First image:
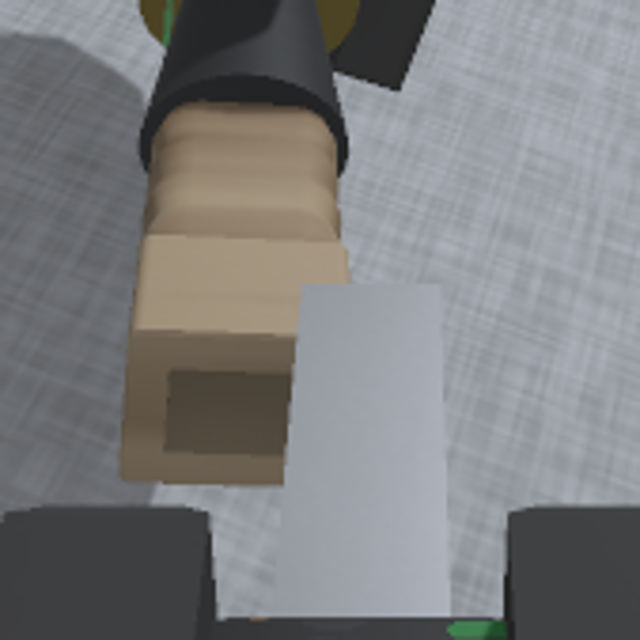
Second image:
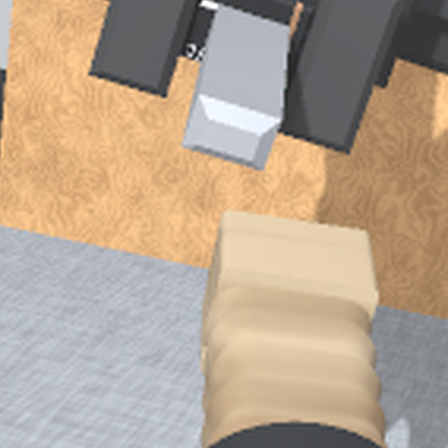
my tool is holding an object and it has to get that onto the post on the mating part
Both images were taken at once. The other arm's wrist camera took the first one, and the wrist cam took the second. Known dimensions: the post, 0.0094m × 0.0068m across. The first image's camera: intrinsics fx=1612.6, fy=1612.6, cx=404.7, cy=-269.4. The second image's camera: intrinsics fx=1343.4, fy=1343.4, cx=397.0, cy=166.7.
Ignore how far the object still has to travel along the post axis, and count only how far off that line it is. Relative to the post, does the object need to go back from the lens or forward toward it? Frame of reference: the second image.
Forward toward the lens, 14 mm.

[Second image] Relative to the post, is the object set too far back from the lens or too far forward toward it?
Too far back from the lens, 14 mm.

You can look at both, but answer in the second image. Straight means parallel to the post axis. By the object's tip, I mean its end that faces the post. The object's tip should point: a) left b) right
b

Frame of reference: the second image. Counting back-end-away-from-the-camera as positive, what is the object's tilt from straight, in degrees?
1.5 degrees

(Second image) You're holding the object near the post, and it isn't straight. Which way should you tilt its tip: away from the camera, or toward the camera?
away

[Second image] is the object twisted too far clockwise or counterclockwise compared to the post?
counterclockwise

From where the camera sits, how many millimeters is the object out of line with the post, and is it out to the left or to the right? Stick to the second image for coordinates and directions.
7 mm, to the right

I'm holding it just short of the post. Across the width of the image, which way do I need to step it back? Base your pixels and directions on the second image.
To the left.

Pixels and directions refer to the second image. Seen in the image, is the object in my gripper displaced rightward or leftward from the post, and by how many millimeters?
Rightward, 7 mm
